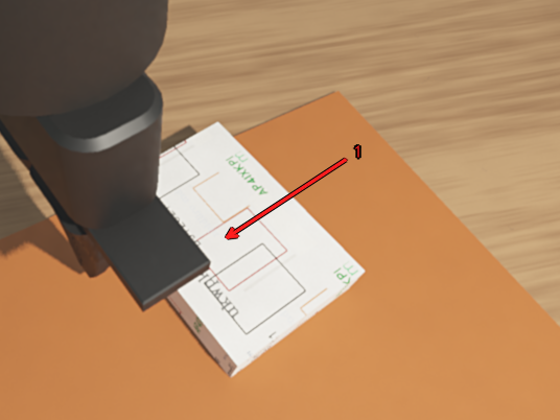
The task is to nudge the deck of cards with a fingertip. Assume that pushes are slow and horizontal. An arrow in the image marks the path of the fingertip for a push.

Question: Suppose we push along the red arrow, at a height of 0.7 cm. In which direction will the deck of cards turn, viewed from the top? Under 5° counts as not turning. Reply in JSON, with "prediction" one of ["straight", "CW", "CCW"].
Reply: {"prediction": "straight"}
